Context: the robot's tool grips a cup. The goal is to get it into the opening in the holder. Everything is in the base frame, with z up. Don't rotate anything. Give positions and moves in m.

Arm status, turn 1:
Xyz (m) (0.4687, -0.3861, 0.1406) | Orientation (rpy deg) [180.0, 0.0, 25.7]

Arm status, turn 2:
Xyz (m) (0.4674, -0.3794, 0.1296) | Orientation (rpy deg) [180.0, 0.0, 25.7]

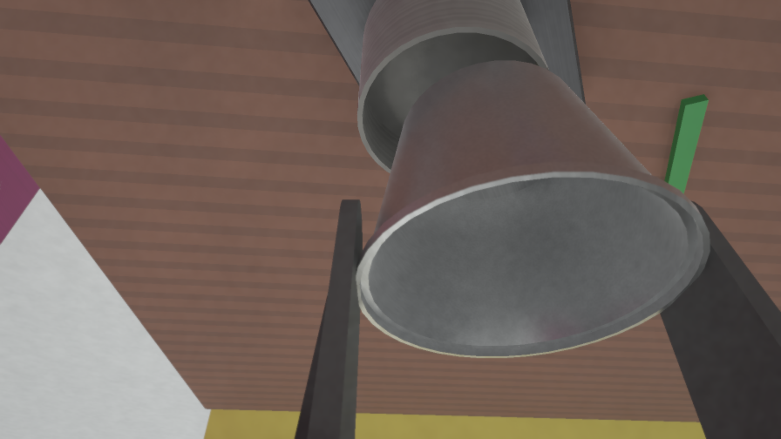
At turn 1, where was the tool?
(0.4687, -0.3861, 0.1406)
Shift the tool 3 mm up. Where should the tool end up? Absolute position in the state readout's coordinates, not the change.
(0.4674, -0.3794, 0.1326)
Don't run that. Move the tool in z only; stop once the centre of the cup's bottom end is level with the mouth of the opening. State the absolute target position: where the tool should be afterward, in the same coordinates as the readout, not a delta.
(0.4674, -0.3794, 0.1234)
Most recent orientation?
[180.0, 0.0, 25.7]
